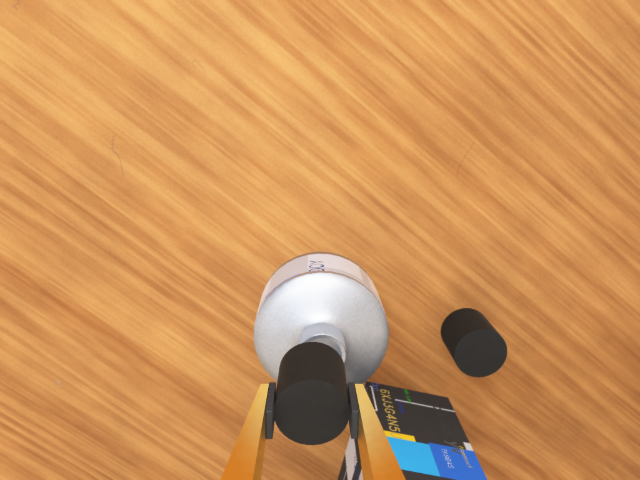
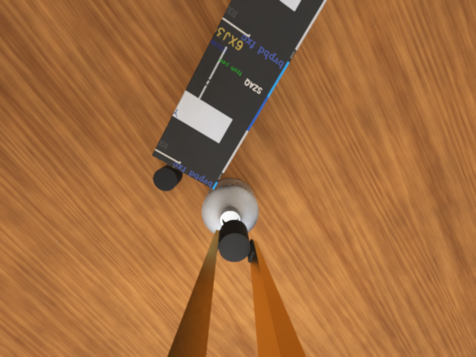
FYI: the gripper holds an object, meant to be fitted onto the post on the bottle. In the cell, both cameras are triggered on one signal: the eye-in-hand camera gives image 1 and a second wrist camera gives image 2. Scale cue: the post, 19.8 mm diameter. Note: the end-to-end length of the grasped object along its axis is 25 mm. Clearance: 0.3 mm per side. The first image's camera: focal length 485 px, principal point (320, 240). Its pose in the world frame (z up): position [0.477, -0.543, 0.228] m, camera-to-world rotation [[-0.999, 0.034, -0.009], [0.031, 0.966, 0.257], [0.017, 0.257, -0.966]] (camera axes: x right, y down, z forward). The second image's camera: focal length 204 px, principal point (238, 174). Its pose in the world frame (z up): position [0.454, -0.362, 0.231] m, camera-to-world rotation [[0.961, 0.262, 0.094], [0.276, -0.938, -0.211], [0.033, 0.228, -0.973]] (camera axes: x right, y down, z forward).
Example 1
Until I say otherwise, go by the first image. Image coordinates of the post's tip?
(322, 356)
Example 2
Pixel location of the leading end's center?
(312, 371)
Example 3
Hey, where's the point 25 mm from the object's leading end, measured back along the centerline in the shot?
(311, 412)
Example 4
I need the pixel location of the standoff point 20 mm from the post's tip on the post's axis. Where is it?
(323, 382)
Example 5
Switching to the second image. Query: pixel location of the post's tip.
(230, 220)
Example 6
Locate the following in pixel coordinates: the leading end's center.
(233, 232)
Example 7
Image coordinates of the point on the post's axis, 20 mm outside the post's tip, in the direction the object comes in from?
(230, 230)
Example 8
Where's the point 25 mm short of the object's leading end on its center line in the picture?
(234, 247)
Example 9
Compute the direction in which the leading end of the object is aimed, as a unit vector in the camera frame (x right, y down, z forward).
[-0.05, -0.21, 0.98]
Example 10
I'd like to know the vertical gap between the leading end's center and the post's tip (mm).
16.1 mm
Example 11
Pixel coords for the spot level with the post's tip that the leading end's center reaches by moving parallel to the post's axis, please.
(233, 223)
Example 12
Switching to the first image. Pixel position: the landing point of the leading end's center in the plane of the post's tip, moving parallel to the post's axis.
(312, 350)
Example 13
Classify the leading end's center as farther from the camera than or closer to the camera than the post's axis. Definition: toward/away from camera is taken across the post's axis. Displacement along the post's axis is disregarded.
closer
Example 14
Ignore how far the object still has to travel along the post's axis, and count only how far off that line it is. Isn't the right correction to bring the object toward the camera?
No
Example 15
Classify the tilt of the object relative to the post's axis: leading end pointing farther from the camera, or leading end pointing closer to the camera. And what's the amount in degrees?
closer, 1°
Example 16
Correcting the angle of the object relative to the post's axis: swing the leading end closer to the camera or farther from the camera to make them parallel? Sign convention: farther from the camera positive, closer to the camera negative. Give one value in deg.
1
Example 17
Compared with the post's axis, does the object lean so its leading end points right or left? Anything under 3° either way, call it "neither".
neither
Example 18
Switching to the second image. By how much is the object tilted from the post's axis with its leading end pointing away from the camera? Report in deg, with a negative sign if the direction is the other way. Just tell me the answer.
1
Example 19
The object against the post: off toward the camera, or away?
away
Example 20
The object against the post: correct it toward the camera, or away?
toward the camera
